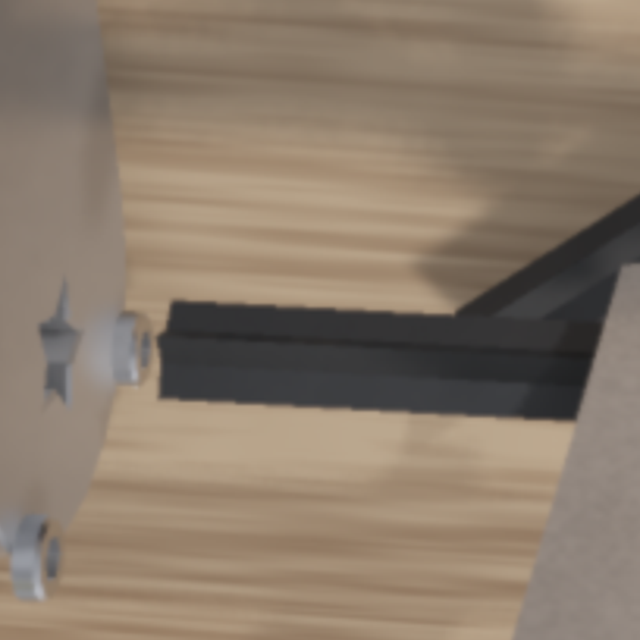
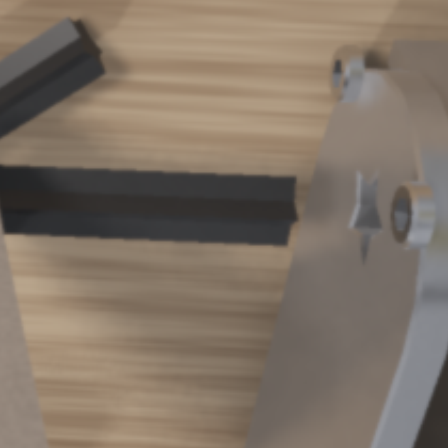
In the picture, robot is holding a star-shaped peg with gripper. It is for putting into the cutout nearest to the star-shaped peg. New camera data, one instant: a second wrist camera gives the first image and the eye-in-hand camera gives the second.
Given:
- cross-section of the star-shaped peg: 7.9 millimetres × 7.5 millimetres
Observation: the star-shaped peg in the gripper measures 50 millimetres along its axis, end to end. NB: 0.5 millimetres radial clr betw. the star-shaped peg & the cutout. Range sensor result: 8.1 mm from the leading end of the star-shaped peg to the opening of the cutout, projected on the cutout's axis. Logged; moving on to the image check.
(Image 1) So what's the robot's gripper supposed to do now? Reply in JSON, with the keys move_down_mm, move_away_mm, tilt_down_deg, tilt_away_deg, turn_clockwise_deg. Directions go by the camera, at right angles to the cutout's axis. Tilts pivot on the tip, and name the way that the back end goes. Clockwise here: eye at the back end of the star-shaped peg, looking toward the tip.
{"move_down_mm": 0.2, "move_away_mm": -0.3, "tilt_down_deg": 0, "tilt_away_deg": 0, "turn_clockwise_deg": 0}
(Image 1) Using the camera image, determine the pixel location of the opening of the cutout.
(60, 351)
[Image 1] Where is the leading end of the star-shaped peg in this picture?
(168, 354)
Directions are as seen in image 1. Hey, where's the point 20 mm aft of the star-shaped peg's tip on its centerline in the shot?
(432, 368)
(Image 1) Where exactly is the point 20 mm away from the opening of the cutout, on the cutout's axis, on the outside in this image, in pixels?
(324, 367)
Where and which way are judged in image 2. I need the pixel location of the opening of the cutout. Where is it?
(365, 212)
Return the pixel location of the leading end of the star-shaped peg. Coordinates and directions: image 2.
(289, 208)
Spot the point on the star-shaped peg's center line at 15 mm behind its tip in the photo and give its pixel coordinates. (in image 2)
(149, 202)
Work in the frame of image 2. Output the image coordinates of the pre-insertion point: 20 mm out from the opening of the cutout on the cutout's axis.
(178, 204)
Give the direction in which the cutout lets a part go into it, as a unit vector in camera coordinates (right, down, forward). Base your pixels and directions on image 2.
[1.00, 0.04, -0.04]
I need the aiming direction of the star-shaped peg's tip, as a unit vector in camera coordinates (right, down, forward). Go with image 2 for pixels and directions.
[1.00, 0.04, -0.05]
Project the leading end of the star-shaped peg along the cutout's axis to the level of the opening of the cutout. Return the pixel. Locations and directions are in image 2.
(364, 211)
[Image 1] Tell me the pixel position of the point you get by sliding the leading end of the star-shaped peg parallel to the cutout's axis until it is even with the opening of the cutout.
(62, 348)
